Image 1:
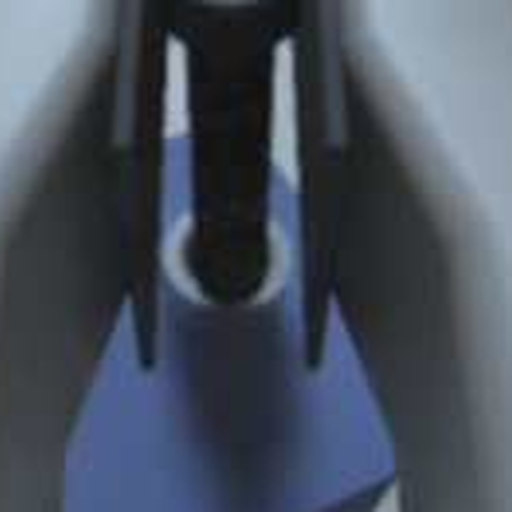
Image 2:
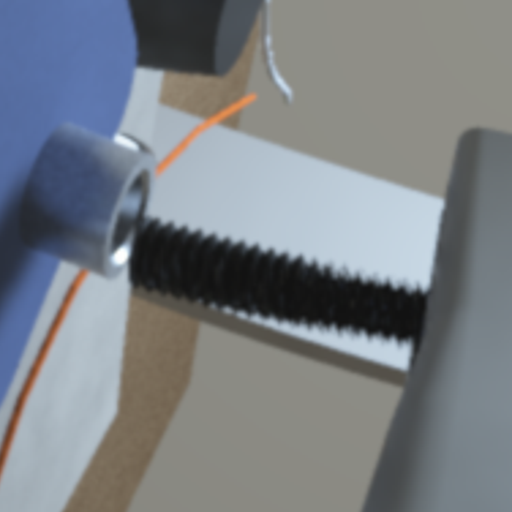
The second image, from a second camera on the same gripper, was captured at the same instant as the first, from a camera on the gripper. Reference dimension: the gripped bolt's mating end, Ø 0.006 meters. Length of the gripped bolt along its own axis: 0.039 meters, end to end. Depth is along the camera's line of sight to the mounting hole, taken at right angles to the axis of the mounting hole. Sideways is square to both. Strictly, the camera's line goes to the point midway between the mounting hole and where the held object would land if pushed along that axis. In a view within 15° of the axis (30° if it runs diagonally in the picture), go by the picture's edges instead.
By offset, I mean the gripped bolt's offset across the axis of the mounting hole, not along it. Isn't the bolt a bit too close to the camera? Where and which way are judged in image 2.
Yes

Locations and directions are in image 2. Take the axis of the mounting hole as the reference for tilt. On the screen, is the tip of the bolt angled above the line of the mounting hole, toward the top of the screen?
No

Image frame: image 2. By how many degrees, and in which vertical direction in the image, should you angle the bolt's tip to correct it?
5° up

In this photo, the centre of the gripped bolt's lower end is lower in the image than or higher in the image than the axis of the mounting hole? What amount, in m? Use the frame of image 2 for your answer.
0.0023 m lower

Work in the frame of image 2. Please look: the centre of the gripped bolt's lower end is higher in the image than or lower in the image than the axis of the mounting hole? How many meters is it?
0.0023 m lower
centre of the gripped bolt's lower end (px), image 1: [230, 276]
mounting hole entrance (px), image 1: [228, 254]
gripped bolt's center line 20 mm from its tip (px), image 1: [230, 138]
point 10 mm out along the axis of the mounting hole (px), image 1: [238, 198]
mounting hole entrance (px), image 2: [130, 217]
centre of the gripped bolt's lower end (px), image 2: [138, 250]
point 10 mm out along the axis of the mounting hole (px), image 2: [246, 259]
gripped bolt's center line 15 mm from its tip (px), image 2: [325, 297]
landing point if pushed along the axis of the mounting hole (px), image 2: [115, 241]
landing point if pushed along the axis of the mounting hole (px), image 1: [228, 286]

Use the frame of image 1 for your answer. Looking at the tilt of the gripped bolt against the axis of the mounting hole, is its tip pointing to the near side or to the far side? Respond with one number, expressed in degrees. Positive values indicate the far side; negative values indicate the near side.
-3

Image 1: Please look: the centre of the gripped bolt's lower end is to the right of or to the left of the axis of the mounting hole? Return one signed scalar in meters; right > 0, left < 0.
0.0005
